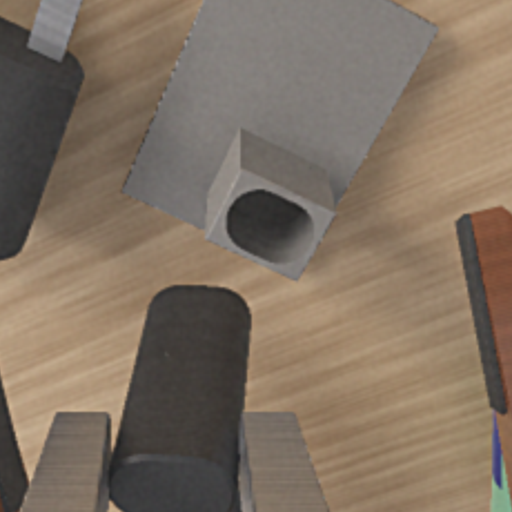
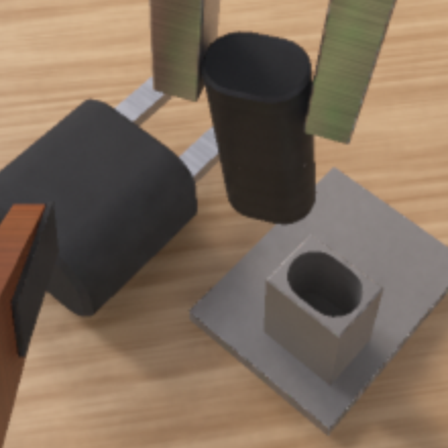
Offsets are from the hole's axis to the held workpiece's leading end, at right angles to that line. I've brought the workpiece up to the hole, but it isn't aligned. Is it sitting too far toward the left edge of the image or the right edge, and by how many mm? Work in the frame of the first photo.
The left edge, 11.5 mm

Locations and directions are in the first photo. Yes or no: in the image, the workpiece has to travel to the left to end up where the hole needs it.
No

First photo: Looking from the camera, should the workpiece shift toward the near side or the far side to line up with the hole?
Near side

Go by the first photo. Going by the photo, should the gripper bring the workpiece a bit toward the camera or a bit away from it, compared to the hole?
A bit toward the camera, 1.7 mm.

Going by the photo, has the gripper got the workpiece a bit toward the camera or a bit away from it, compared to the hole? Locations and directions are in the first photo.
A bit away from the camera, 1.7 mm.

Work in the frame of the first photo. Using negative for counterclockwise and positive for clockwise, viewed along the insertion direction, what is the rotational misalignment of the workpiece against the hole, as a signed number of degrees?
-25°

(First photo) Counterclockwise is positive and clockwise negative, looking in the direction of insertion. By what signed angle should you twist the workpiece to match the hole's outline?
-25°

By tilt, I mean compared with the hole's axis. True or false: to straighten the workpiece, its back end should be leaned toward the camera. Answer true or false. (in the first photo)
true

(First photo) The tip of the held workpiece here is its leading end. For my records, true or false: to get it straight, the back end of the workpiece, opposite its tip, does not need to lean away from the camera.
True

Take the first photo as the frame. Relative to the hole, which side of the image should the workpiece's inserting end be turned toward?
Left

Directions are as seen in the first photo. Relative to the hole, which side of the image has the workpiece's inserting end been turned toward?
Right

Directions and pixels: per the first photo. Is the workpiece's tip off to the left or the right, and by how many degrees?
The right, 3°
